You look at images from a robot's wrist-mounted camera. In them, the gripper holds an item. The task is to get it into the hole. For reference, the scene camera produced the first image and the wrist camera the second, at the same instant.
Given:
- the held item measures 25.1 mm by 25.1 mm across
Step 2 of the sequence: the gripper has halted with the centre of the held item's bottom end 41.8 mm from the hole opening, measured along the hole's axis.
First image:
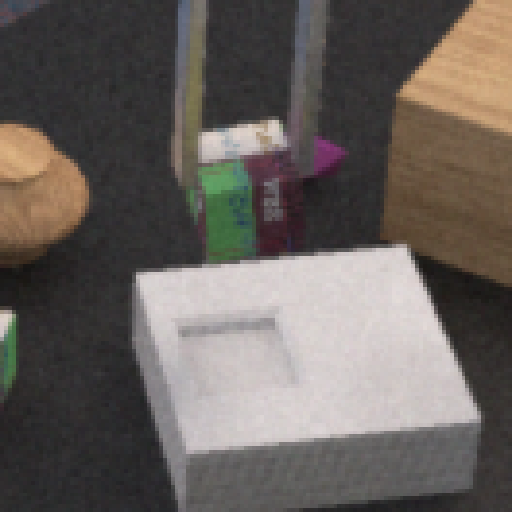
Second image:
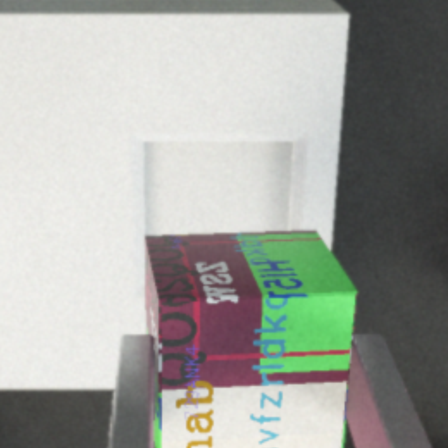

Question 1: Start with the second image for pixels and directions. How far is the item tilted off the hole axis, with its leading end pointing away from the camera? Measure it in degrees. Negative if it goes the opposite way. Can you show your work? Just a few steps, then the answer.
Leading end at [228, 311]
20 mm back along its center line: [250, 371]
If it were straight, that would be at [235, 370]
The difference has a component of 3.1 px away from the camera
At about 6.69 px/mm, that's 3.1 / 6.69 = 0.5 mm
Its rear end leans asin(0.5 / 20) = 1° that way, so its leading end points toward the camera
=> -1

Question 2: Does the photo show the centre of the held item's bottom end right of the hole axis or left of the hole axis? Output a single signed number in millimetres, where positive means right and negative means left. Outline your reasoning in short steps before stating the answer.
Leading end at [228, 311], hole at [218, 218]
Gap along the axis ≈ 41.8 mm
Pushed straight in, it lands at [217, 222]
Its miss has a component of 1.3 px left
Scale that way ≈ 5.36 px/mm
Offset = 1.3 / 5.36 = 0.2 mm
=> -0.2

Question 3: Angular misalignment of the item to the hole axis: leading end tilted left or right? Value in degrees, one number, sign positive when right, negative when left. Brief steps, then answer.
Leading end at [228, 311]
20 mm back along its center line: [250, 371]
If it were straight, that would be at [235, 370]
The difference has a component of 14.6 px right
At about 7.52 px/mm, that's 14.6 / 7.52 = 1.9 mm
Its rear end leans asin(1.9 / 20) = 5° that way, so its leading end points left
=> -5
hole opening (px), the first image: [238, 350]
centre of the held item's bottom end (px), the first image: [246, 228]
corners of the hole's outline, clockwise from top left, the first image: [177, 322], [276, 311], [300, 380], [198, 391]
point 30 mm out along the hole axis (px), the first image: [244, 265]
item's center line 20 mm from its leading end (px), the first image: [242, 168]
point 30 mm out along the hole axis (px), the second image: [225, 277]
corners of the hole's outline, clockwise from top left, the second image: [142, 144], [296, 144], [288, 287], [144, 287]
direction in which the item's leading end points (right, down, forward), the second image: [-0.10, -0.48, 0.87]
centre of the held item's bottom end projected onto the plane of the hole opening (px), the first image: [238, 348]
